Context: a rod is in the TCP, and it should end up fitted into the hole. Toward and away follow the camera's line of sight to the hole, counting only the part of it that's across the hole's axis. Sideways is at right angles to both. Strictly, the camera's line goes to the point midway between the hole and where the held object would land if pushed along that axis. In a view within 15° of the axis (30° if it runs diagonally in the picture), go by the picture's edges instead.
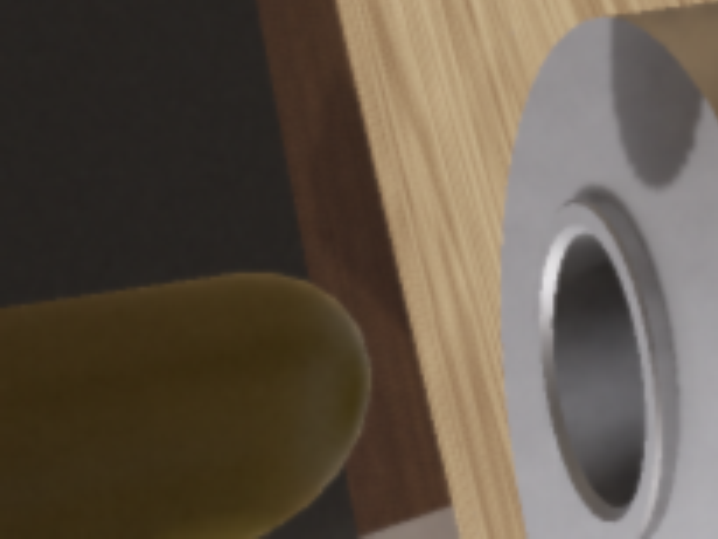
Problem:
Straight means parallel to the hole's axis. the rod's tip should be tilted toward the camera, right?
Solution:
yes

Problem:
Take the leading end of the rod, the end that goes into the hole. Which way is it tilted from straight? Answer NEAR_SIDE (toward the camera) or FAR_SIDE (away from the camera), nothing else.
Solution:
FAR_SIDE

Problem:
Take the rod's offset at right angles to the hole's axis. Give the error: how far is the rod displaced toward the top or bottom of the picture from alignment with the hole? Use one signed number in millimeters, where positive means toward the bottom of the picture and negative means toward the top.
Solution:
-4 mm

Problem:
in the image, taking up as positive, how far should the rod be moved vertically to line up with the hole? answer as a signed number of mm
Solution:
-4 mm

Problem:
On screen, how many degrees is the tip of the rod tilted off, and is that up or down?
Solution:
4.5°, down

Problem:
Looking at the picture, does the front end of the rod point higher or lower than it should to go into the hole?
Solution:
lower

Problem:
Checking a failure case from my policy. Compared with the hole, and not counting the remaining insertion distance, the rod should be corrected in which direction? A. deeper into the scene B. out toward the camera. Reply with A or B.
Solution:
A

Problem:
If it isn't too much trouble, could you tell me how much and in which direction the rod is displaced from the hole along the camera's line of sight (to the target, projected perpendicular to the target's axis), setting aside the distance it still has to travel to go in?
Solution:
4 mm toward the camera

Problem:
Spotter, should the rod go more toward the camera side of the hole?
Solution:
No
